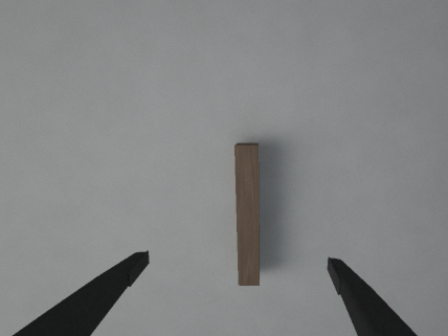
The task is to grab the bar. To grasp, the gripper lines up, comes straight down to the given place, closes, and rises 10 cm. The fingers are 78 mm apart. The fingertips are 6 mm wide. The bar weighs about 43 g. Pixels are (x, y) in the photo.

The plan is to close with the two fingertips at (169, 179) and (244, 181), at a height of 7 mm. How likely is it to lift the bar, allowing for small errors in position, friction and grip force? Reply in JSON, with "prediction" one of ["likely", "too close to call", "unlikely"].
{"prediction": "unlikely"}
